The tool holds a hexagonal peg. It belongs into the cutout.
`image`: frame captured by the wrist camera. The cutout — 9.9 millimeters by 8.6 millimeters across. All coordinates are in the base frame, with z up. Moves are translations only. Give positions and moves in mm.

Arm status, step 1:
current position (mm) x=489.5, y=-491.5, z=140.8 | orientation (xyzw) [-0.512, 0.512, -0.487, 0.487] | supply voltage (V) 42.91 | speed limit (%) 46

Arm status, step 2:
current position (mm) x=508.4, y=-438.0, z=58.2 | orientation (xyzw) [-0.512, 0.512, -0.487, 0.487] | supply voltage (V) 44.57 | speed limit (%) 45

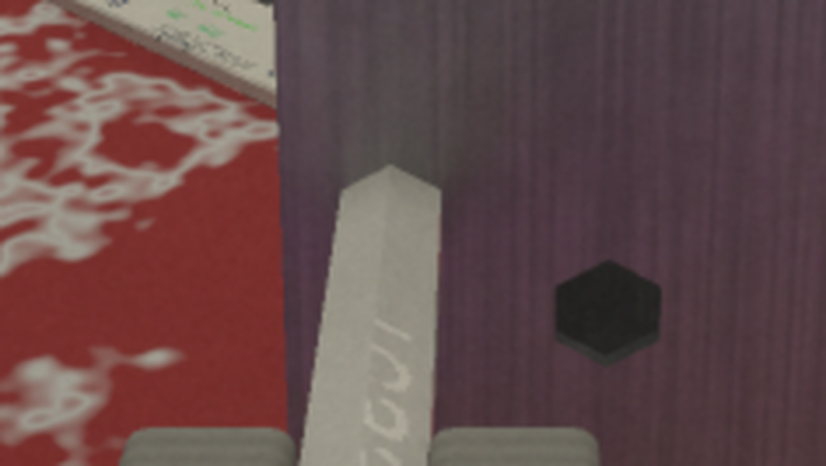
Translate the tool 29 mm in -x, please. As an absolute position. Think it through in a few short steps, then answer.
Now at x=508.4, y=-438.0, z=58.2
Move by x=-29.0, y=0.0, z=0.0
x: 508.4 - 29.0 = 479.4
y: -438.0 + 0.0 = -438.0
z: 58.2 + 0.0 = 58.2
So: x=479.4, y=-438.0, z=58.2

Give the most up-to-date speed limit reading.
45%
